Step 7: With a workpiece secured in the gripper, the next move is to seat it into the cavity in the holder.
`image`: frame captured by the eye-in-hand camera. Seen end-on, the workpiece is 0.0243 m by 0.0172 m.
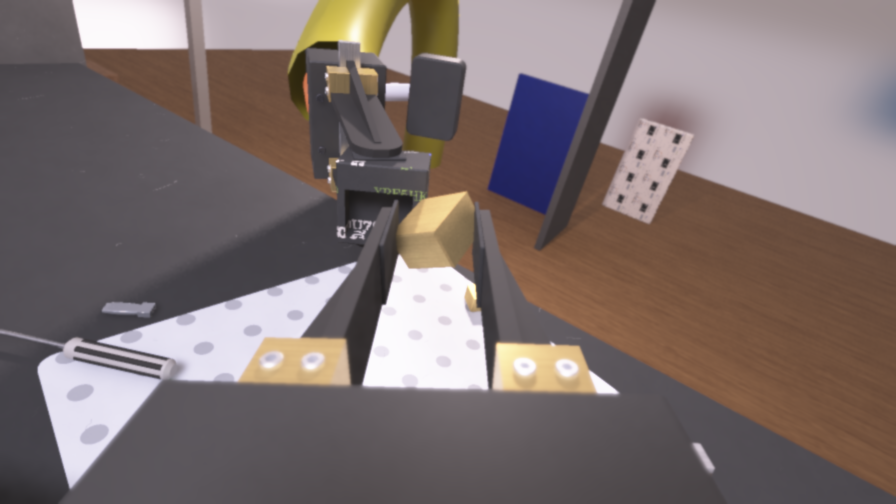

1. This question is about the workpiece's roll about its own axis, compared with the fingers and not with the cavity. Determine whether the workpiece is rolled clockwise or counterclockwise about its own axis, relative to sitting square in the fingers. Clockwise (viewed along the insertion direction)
counterclockwise
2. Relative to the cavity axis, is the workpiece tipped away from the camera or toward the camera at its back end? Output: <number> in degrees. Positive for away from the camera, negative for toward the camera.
23.0
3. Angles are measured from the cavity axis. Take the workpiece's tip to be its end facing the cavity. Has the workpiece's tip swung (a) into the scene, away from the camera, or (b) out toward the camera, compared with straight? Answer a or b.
b
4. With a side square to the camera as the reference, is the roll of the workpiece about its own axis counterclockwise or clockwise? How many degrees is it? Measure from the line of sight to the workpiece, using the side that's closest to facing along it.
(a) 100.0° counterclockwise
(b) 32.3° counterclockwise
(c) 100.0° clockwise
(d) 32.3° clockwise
d
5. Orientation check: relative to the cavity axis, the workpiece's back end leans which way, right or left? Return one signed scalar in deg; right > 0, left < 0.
-22.8
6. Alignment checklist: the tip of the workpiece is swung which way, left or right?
right
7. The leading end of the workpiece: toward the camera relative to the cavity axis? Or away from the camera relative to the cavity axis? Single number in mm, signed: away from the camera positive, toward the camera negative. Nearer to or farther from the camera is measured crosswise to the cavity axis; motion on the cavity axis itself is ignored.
-12
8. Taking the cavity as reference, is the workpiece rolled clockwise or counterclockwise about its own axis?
counterclockwise
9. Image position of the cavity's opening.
(378, 216)
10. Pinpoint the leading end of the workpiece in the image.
(453, 211)
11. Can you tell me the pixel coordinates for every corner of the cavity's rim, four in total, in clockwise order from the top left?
(344, 189), (413, 195), (410, 242), (345, 236)
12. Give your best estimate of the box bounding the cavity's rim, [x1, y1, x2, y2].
[344, 189, 413, 242]
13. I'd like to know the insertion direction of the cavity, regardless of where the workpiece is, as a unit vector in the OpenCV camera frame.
[0.03, -0.47, 0.88]
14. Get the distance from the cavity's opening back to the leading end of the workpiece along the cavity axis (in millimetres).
7
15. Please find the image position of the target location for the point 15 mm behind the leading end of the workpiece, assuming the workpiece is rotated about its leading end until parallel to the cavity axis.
(453, 226)
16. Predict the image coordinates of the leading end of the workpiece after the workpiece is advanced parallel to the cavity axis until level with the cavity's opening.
(453, 206)
